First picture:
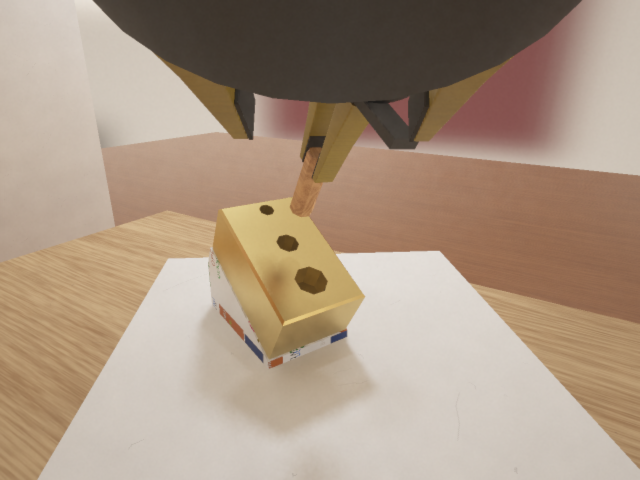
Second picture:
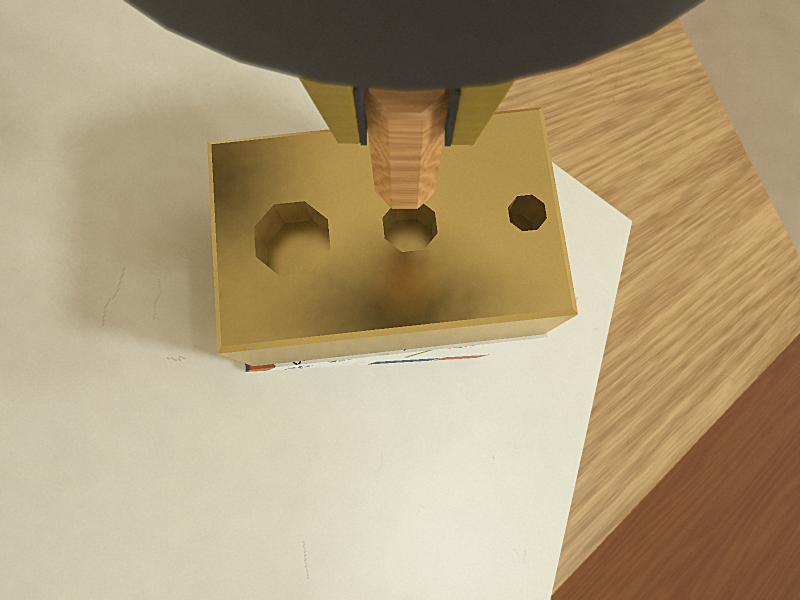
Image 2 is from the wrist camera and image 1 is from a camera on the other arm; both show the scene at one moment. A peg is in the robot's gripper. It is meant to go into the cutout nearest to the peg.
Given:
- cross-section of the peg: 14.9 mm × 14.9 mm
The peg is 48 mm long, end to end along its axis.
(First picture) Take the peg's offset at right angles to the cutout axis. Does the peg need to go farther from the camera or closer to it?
Farther from the camera, by 1.3 mm.
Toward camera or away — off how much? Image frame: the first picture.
1.3 mm toward the camera.
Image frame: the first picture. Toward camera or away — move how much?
1.3 mm away from the camera.
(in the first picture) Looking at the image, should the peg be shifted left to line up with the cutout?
Yes
